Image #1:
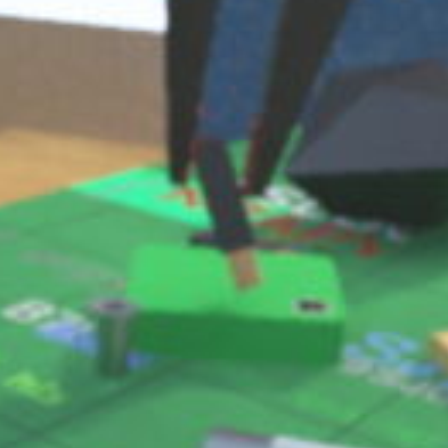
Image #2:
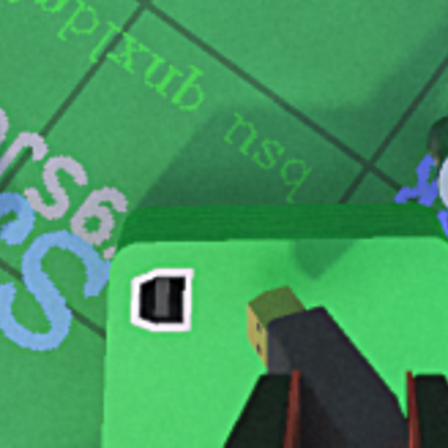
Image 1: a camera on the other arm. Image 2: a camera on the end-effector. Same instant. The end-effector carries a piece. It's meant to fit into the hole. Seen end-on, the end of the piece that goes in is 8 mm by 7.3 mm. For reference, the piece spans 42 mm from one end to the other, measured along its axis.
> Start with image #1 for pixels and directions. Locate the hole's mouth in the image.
(312, 306)
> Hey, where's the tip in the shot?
(249, 284)
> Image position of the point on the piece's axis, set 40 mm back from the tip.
(208, 146)
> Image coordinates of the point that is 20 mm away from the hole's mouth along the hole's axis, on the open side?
(319, 237)
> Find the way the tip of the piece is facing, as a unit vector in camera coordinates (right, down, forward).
[0.26, 0.92, 0.29]
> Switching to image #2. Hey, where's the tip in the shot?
(267, 313)
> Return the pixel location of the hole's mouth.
(161, 300)
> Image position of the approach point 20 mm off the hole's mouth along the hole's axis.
(148, 375)
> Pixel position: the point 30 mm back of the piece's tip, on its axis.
(346, 427)
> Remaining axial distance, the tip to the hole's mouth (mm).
5.5 mm
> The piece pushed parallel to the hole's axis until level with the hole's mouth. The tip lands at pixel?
(266, 295)
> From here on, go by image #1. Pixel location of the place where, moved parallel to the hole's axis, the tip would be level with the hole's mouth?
(247, 302)
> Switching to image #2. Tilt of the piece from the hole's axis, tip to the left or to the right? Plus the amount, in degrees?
Left, 20 degrees
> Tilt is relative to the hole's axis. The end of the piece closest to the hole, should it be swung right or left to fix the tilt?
It should be swung right.
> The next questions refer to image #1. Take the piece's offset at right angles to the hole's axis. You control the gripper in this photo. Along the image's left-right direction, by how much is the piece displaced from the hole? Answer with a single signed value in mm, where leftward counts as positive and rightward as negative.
+17.7 mm
